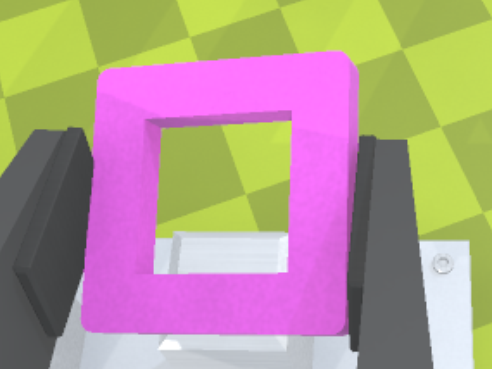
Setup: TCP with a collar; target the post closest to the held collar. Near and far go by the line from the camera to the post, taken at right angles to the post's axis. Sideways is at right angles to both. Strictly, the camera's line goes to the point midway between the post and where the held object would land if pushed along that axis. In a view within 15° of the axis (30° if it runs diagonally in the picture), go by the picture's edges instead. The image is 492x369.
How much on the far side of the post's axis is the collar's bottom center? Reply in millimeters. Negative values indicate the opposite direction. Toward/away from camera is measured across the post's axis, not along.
2.0
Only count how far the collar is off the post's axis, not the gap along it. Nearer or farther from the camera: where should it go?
nearer
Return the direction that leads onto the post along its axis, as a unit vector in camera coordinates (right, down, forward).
[0.07, 0.46, 0.88]
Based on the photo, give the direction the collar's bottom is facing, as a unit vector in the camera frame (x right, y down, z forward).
[0.28, 0.19, 0.94]
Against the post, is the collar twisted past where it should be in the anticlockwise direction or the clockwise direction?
clockwise
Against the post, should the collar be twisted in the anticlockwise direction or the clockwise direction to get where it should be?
anticlockwise
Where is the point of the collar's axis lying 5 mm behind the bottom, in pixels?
(213,192)
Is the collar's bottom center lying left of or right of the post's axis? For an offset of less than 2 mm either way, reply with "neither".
Right
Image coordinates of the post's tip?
(225,284)
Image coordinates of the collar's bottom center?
(228,199)
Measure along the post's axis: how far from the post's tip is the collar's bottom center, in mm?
20.9 mm
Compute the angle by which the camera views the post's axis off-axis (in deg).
24 degrees
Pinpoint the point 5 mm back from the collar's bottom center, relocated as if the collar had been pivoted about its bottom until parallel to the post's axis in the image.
(221,182)
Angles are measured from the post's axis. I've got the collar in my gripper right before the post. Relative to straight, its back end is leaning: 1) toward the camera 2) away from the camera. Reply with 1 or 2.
1
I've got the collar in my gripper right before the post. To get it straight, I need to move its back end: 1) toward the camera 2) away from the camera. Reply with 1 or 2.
2
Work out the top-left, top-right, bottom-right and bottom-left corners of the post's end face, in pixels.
(181,237), (279,238), (272,333), (170,331)
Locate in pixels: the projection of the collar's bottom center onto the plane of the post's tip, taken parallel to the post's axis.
(250,261)
